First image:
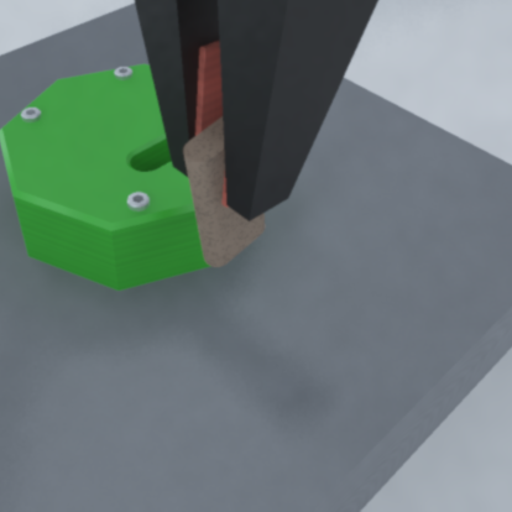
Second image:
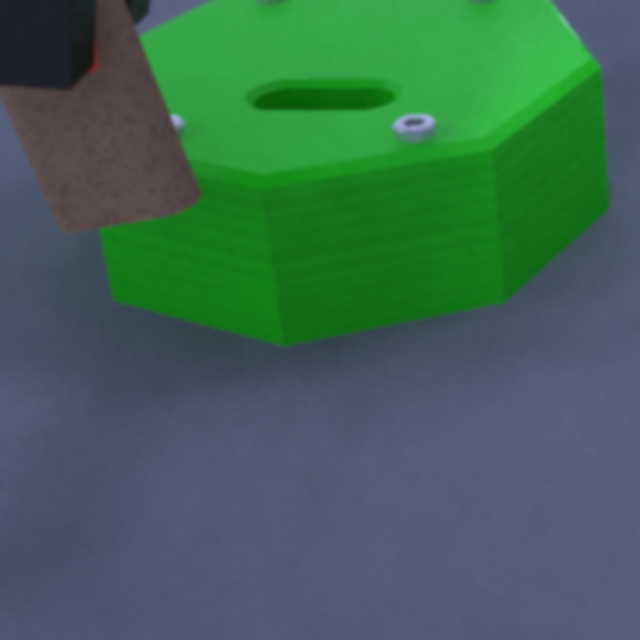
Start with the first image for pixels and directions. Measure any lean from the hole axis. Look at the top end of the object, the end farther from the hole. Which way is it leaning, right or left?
Left
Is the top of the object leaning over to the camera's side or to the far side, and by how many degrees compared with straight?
To the camera's side, 9 degrees.
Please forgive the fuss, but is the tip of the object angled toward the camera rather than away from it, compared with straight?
No
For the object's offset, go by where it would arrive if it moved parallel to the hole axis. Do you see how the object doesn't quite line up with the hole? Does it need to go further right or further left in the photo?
It needs to go further left.
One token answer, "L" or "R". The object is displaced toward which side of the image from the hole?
R
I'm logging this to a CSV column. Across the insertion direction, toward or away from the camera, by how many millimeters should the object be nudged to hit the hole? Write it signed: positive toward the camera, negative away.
-35.6
